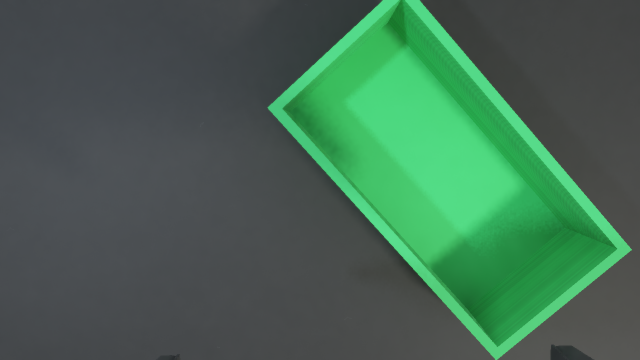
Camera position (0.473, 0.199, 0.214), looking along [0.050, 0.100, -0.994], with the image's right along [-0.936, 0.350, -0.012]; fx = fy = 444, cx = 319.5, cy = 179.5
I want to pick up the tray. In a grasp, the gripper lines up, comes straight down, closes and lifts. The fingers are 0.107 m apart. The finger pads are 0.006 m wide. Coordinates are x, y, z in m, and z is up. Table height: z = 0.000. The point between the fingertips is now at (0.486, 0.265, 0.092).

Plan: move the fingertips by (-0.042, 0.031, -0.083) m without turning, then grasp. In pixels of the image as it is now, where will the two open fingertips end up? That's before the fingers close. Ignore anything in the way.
(341, 303) and (567, 297)

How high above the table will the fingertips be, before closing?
0.010 m

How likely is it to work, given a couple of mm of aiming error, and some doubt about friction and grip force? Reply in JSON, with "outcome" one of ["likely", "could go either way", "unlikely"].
{"outcome": "unlikely"}

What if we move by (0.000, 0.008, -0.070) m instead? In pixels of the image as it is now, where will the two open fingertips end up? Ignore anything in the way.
(237, 297) and (476, 290)
